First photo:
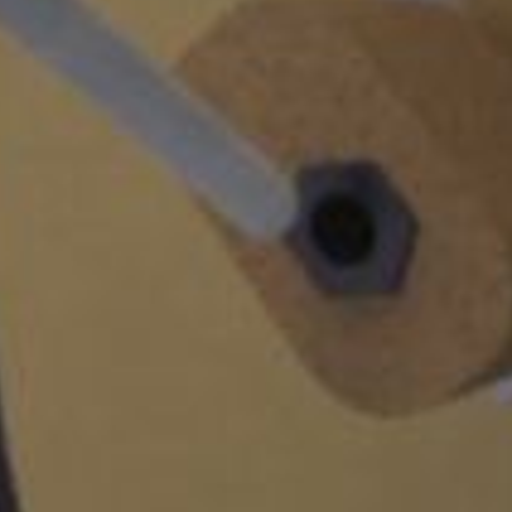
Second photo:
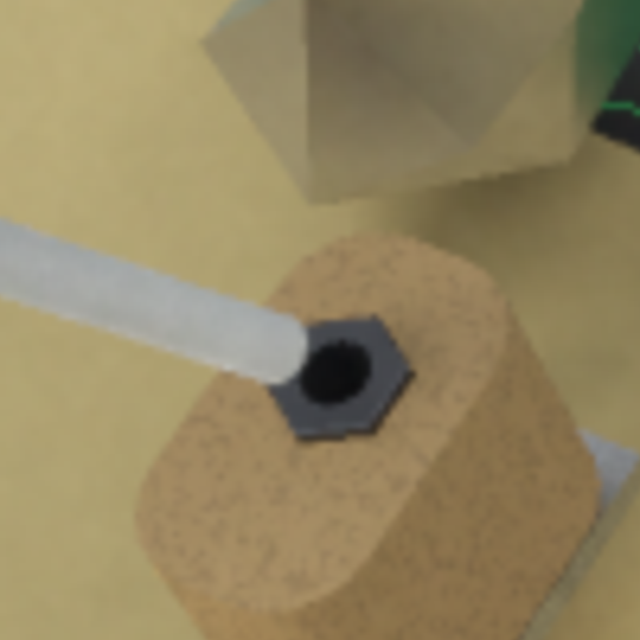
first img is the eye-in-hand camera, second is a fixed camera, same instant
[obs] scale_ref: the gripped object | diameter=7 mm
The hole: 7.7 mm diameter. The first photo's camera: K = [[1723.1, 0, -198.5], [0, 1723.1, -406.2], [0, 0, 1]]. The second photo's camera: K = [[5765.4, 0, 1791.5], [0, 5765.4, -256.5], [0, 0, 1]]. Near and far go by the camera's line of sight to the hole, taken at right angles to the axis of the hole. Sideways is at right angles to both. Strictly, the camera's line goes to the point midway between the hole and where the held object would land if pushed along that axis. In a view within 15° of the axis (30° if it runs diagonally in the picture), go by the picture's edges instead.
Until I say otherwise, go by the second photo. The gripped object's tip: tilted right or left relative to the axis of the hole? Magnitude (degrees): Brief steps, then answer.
Tip at [280, 350]
30 mm back along its center line: [63, 278]
If it were straight, that would be at [183, 198]
The difference has a component of 144.9 px left
At about 10.69 px/mm, that's 144.9 / 10.69 = 13.6 mm
Its back end leans asin(13.6 / 30) = 27° that way, so its tip points right
Answer: Right, 27°
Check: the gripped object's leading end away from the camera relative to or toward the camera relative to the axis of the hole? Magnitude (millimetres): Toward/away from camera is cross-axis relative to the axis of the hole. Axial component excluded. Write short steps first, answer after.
The second photo: tip at [280, 350], hole at [335, 373]
The first photo: tip at [266, 205], hole at [342, 230]
Let g be the gap along the axis, d the offset away from the second photo's camera, and s the offset to the right in the second photo
s ≈ -3.5 mm
In the second photo it looks 4.9 mm out along the axis: 0.58 g + 0.82 d = 4.9
In the first photo it looks 6.6 mm out along the axis: 0.46 g - 0.88 d + 0.08 s = 6.6
Solving: g = 11.2 mm, d = -2.0 mm
Answer: Toward, 2.0 mm
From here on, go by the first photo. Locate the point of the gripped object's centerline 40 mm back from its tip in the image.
[55, 25]
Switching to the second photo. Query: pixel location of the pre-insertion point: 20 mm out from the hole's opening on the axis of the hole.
[275, 275]
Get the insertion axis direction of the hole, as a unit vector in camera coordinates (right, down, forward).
[0.10, 0.58, 0.81]
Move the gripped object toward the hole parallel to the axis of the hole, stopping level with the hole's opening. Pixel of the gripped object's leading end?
[314, 404]
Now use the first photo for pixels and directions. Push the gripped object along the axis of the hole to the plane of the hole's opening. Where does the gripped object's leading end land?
[318, 197]
